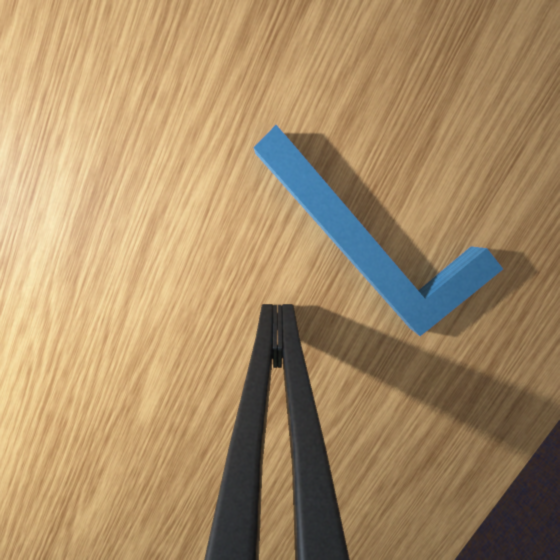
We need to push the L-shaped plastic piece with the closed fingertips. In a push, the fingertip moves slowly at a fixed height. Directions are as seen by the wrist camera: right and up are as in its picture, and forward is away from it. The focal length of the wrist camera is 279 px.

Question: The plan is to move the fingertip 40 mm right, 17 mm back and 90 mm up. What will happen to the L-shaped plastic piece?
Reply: It slides, and turns clockwise by about 30° (seen from above).

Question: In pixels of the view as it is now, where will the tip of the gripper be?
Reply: [348, 155]

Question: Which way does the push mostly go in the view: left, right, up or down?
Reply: up

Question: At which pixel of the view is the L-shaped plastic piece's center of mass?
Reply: [375, 248]
